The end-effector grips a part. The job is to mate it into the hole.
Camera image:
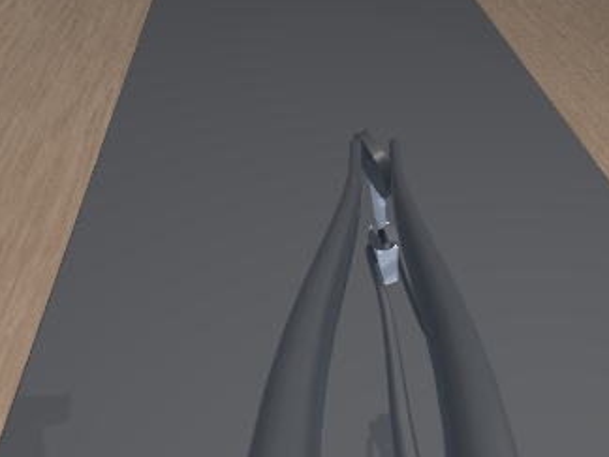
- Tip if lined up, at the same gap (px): (382, 224)
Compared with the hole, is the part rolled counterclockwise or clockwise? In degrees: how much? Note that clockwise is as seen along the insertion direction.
Hard to tell from this view: somewhere between 8° clockwise and 23° counterclockwise. A closer look or another angle would help.
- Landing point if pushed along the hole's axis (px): (382, 236)
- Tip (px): (382, 224)
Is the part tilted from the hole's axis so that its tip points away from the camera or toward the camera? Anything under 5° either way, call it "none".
none
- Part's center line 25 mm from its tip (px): (377, 189)
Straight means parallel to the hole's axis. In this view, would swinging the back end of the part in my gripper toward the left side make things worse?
Yes
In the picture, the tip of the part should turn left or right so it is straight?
left
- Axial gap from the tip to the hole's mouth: 9 mm
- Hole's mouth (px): (383, 236)
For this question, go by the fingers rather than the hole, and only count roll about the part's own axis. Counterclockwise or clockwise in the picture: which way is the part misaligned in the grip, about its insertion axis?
counterclockwise
